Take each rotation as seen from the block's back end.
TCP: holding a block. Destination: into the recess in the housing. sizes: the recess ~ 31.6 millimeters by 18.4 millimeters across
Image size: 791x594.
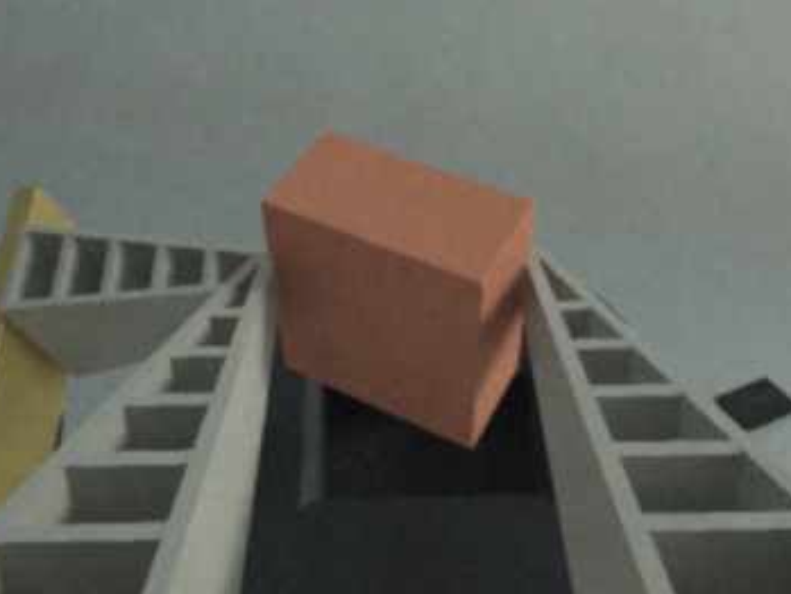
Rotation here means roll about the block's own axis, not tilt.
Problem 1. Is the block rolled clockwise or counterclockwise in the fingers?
Clockwise

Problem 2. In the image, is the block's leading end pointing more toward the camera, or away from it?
Away
